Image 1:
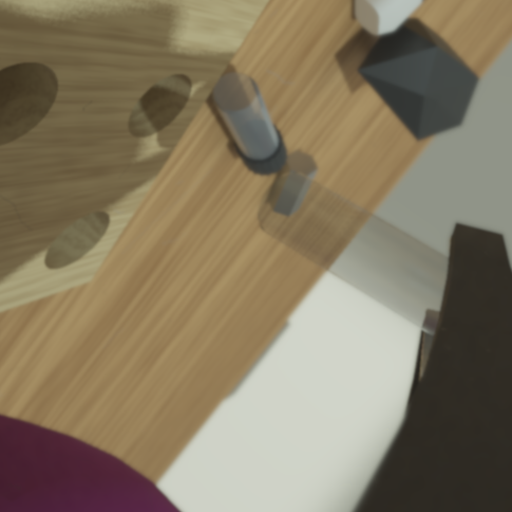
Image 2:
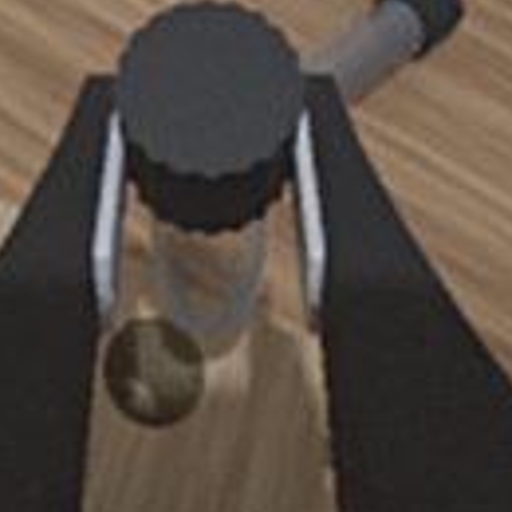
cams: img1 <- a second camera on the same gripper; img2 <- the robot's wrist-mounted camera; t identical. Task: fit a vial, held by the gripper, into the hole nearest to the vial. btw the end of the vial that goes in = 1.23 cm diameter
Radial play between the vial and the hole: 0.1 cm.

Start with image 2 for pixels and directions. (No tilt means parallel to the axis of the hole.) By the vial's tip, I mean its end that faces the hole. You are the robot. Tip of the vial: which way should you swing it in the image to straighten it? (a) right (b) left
b

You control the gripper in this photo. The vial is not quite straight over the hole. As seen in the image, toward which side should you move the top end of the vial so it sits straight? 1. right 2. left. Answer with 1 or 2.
1

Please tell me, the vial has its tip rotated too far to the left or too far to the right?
Too far to the right.

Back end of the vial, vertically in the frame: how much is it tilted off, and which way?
7°, down
